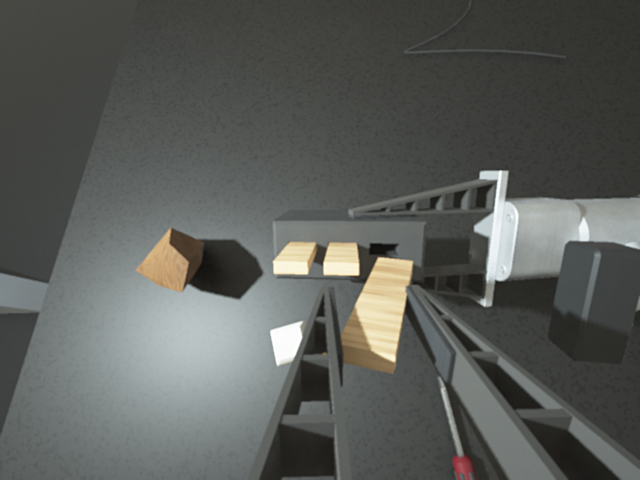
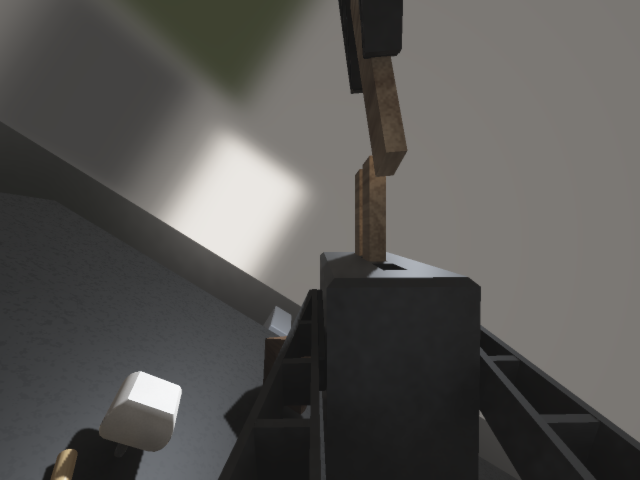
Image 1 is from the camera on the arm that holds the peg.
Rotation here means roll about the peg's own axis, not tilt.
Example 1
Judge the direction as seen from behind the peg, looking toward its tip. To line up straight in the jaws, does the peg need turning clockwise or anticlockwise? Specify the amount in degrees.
1° clockwise

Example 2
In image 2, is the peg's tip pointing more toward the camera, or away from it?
toward
